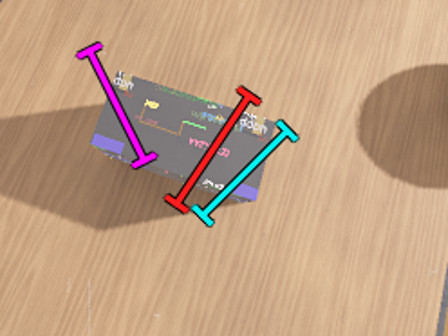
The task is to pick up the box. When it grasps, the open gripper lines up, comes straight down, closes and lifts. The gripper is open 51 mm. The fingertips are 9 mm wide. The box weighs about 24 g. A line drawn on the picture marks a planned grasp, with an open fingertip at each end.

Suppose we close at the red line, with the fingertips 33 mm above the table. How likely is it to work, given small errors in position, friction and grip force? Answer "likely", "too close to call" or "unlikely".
likely
